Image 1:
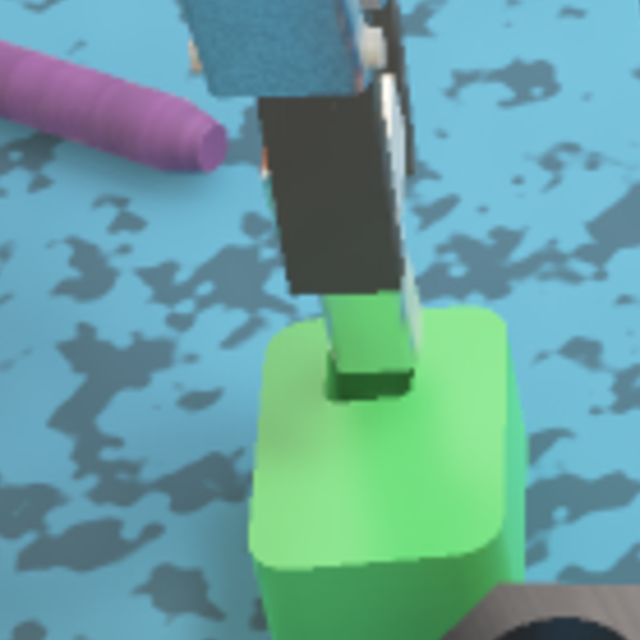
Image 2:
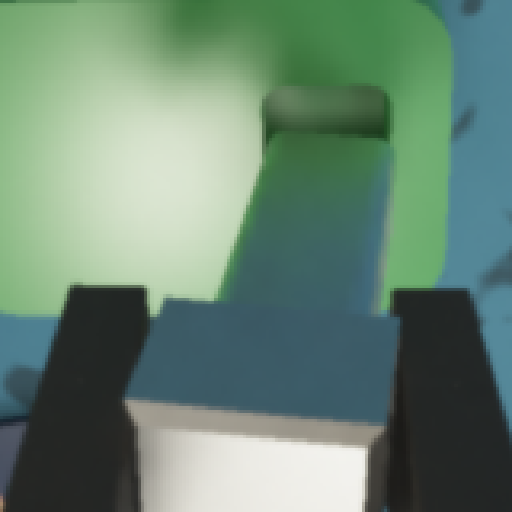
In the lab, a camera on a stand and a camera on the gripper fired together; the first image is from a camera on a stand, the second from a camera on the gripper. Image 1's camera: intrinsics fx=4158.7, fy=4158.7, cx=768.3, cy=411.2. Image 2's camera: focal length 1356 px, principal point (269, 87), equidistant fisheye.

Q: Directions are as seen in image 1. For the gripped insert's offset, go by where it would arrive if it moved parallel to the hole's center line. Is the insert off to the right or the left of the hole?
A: It's off to the right.

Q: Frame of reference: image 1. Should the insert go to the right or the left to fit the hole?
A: It should go to the left.

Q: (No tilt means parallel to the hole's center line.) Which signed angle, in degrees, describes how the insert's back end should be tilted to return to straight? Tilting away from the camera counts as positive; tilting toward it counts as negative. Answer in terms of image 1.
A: +8°

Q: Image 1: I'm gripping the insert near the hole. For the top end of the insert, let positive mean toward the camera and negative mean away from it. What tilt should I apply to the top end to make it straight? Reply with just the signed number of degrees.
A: -8
